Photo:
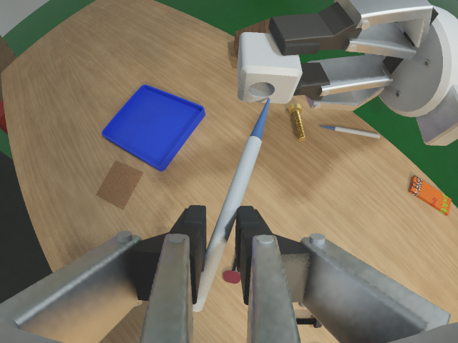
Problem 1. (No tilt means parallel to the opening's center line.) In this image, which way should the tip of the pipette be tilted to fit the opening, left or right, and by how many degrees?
Left, 18.8 degrees
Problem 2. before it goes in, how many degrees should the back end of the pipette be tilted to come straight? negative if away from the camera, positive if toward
-4.2°
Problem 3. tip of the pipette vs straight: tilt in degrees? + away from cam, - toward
+4.2°
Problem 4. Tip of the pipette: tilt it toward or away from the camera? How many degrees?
Toward, 4.2°
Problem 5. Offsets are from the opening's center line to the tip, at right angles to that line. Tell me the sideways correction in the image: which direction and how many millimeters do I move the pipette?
Left, 3 mm
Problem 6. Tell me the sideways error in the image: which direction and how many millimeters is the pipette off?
Right, 3 mm
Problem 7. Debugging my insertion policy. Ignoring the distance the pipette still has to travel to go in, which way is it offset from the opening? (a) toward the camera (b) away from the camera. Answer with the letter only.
b
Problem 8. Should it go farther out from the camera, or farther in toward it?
Farther in toward the camera, 6 mm.
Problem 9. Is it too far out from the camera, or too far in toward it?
Too far out from the camera, 6 mm.
